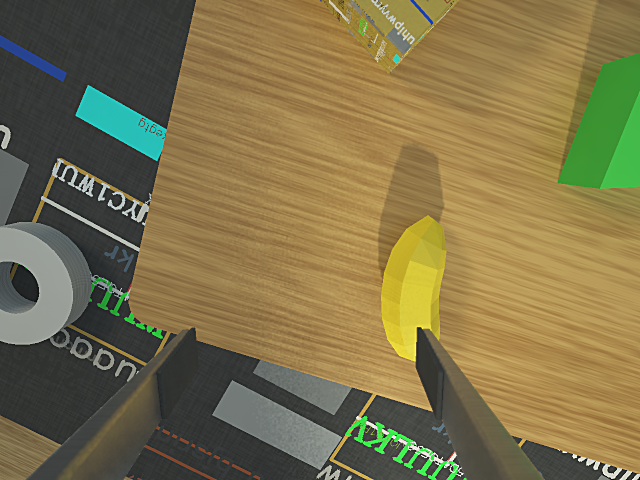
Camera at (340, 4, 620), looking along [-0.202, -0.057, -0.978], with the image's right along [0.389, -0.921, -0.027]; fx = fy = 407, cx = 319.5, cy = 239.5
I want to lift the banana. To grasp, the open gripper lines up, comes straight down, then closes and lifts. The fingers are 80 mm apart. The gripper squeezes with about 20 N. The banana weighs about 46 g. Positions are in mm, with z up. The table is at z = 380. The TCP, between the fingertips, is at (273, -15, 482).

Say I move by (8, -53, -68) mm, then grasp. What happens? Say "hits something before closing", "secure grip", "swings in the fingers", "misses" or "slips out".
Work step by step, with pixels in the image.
Open fingertips: (336, 311) and (487, 311)
Their height above the table: 34 mm
Way in: clear.
Between the pads: nothing. They close 5 mm short of it.
Answer: misses

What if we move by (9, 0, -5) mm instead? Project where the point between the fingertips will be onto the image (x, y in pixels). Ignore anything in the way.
(316, 320)

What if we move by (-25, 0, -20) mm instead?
(286, 373)

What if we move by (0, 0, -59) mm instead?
(312, 293)

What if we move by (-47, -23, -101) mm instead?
(321, 349)

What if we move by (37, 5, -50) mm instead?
(332, 225)

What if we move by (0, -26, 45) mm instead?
(388, 465)

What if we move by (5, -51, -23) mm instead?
(423, 356)
